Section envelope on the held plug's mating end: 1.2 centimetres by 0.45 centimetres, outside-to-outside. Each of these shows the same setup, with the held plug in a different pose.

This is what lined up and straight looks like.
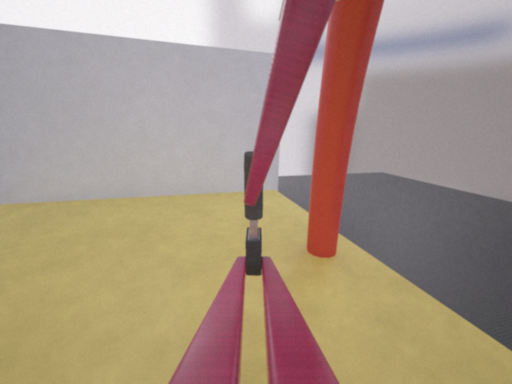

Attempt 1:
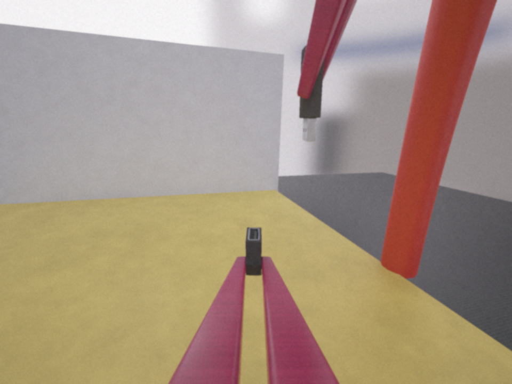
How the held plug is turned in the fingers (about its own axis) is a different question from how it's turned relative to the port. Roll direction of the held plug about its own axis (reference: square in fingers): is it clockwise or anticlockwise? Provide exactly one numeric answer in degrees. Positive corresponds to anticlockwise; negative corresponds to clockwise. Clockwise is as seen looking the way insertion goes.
22.4
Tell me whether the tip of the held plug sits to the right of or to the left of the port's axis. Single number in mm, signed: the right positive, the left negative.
29
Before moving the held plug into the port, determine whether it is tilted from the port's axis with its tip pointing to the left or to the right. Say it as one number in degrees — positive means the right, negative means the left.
1.4
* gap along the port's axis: 50 mm

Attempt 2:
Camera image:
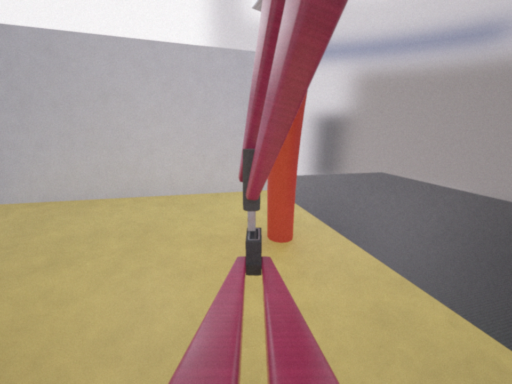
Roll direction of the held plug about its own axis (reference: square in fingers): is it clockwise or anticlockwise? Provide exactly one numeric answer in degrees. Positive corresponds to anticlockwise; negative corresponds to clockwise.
-10.9
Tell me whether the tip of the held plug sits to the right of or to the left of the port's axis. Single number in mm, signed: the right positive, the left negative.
-1
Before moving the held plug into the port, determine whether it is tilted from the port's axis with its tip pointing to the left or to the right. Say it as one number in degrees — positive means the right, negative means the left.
-0.3
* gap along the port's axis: 1 mm

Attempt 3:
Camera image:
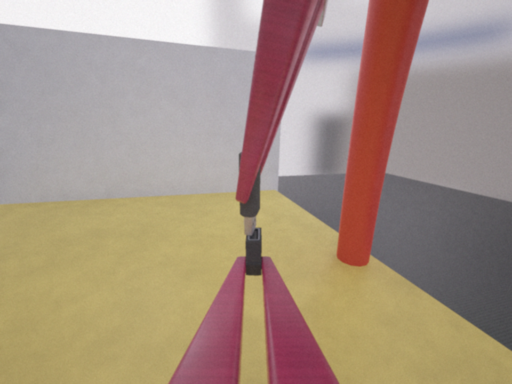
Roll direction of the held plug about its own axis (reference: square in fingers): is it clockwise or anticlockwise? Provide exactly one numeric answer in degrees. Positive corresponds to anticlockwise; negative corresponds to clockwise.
0.0
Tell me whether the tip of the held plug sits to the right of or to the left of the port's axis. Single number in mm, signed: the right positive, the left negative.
-2
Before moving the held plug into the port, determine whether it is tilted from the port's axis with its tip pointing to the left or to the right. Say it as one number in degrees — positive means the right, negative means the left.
0.0
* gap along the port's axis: 0 mm

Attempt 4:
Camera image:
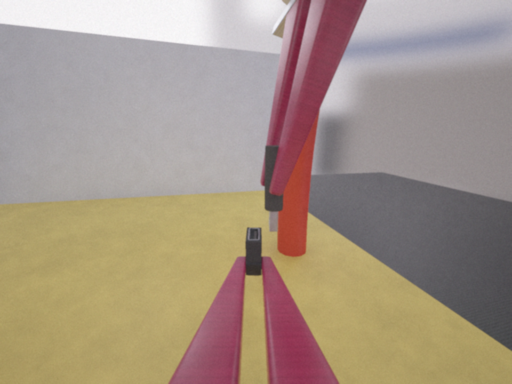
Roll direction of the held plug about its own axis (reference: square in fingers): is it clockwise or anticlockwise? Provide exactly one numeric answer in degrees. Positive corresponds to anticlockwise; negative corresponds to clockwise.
-13.2
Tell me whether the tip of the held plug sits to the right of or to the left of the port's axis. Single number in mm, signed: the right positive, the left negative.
11
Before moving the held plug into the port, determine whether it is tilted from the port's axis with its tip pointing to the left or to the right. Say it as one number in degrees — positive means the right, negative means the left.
0.3
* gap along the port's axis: 3 mm

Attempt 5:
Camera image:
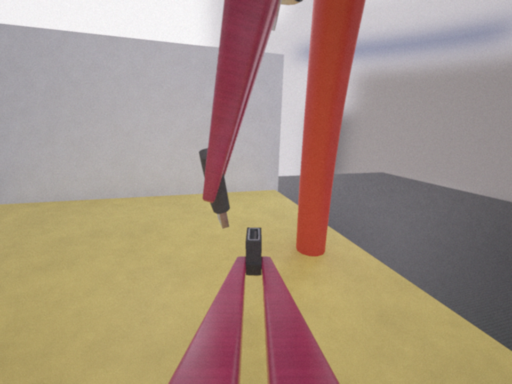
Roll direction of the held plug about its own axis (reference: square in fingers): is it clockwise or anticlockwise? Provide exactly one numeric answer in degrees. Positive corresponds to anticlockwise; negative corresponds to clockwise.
20.7
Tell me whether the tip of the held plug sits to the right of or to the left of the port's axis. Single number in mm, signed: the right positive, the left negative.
-18
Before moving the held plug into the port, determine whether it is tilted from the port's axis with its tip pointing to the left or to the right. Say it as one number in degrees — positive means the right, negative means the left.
6.3
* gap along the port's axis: 1 mm

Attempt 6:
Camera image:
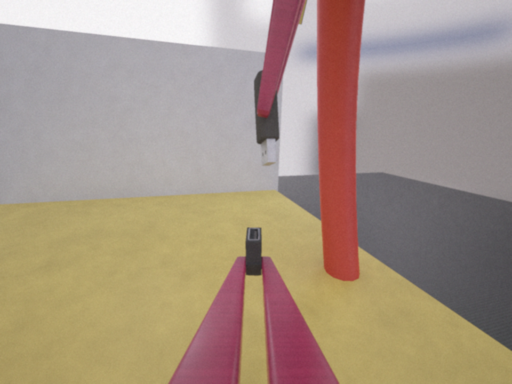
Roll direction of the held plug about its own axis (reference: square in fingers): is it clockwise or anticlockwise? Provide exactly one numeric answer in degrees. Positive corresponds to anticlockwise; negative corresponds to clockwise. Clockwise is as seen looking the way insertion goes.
14.9
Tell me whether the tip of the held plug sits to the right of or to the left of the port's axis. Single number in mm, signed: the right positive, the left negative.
8
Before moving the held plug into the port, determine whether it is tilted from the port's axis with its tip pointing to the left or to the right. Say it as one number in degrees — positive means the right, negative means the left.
3.4
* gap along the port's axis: 40 mm

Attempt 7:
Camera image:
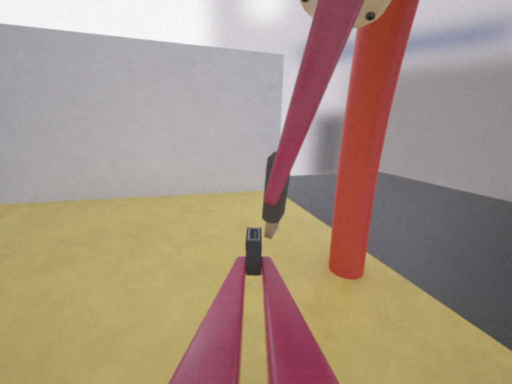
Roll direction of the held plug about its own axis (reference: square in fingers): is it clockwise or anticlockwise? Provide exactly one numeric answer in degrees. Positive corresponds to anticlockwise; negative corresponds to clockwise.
-15.6
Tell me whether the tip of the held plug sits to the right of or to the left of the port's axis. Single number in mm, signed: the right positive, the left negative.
10
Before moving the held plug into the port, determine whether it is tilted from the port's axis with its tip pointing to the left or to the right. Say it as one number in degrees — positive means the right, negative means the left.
-3.5
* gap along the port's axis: 1 mm
